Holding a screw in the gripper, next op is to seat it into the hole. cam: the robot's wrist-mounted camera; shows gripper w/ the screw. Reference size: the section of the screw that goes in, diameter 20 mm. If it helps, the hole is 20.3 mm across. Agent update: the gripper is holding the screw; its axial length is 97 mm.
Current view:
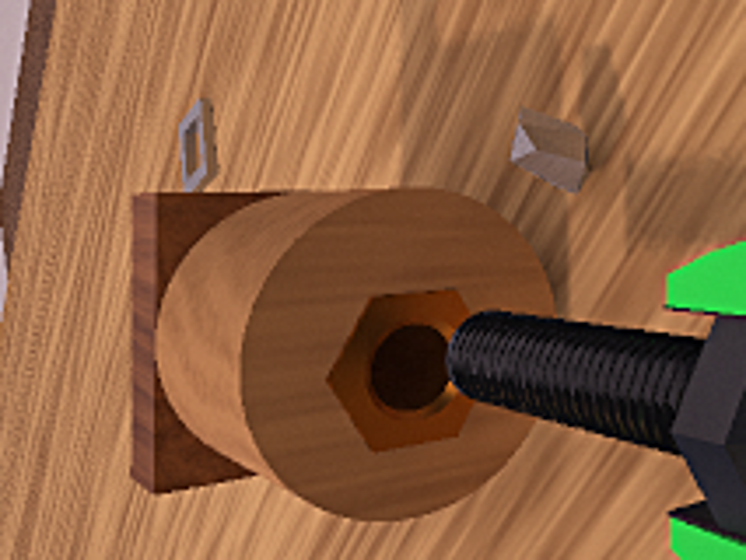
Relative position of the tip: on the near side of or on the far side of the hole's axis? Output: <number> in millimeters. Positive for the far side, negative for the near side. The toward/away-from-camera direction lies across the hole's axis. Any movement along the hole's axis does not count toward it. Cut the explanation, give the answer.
1
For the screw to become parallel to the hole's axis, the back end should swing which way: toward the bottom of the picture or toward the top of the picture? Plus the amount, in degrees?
0°
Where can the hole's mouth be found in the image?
(417, 368)
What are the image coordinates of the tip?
(486, 354)
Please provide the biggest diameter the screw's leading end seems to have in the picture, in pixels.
87 px
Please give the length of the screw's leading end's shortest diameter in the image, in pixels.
73 px
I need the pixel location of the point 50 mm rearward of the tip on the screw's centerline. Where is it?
(626, 383)
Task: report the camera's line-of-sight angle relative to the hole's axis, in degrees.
27°
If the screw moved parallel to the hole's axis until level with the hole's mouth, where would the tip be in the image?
(430, 343)
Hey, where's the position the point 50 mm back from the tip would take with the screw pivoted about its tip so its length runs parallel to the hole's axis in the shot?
(626, 383)
